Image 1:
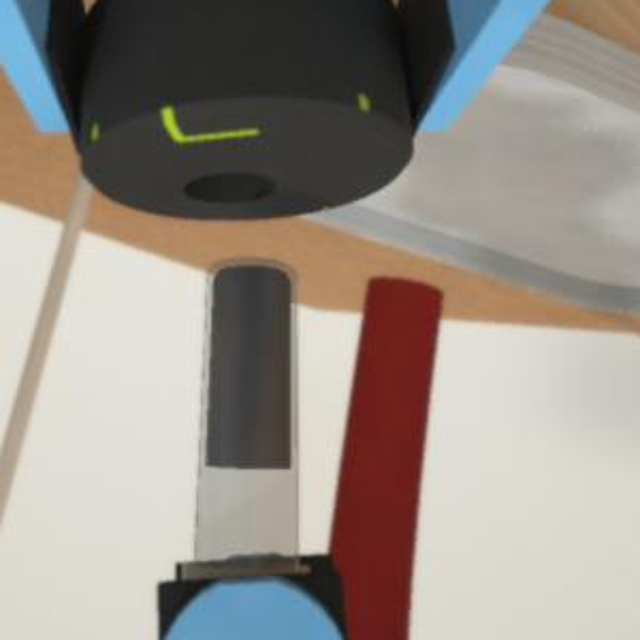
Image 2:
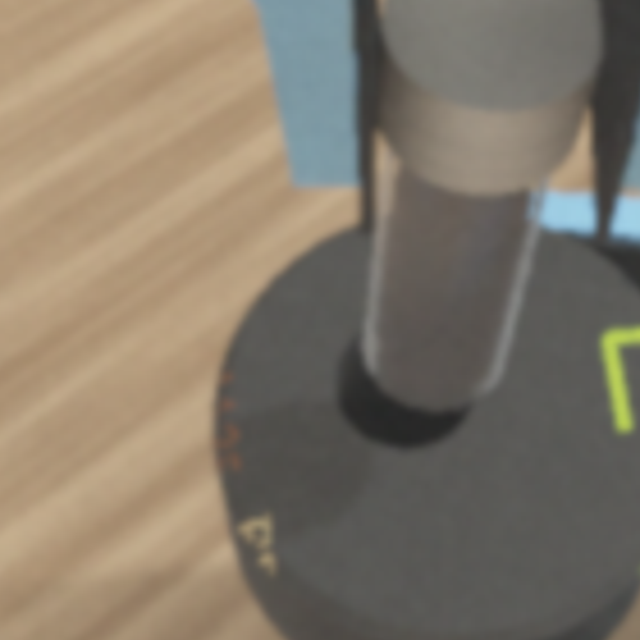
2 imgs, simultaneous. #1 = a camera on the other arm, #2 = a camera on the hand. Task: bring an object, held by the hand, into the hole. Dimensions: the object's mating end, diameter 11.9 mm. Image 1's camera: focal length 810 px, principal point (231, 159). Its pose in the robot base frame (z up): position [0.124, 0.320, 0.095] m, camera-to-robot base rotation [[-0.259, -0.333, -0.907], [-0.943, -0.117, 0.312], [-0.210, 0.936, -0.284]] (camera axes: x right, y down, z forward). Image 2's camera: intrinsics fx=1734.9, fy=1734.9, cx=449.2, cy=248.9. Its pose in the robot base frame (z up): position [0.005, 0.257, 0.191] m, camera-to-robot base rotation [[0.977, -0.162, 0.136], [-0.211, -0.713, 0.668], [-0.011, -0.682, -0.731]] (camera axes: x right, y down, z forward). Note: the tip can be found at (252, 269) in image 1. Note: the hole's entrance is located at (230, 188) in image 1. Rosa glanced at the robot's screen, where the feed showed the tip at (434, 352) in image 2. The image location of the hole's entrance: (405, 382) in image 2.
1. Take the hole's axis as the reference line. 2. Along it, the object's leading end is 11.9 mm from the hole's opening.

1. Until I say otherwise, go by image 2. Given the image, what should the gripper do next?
Tilt the object's back end 3° to the left and 4° toward the viewer, pivoting on its tip. Move the object 0.0023 m to the left and 0.0024 m away from the viewer. Then guide it straight in.
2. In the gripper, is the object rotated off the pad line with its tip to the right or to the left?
Left
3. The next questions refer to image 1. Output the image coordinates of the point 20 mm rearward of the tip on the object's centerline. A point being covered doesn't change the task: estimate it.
(248, 429)
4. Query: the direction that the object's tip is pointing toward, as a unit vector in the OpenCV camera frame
[0.03, -0.92, 0.40]
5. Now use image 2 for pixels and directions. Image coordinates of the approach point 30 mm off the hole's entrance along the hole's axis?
(413, 222)
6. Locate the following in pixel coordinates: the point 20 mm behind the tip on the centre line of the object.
(457, 223)
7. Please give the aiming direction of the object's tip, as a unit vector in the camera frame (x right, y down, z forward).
[-0.09, 0.53, 0.84]
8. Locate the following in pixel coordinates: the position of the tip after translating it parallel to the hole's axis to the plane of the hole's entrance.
(429, 408)
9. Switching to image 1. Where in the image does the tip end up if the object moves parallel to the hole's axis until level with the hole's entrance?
(247, 182)
